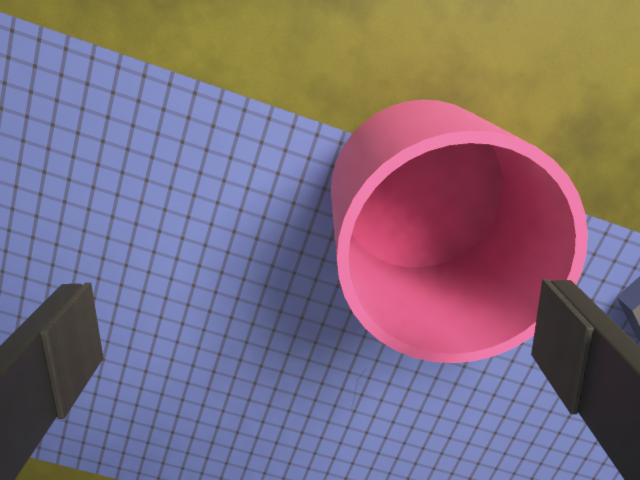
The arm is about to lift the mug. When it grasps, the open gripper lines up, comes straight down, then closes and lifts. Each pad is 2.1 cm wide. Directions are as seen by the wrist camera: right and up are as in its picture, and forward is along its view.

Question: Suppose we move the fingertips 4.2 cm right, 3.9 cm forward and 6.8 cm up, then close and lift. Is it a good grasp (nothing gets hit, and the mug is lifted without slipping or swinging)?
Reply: No.

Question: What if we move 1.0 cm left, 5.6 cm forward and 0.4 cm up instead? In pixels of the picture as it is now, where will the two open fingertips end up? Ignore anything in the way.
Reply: [133, 285] and [446, 283]
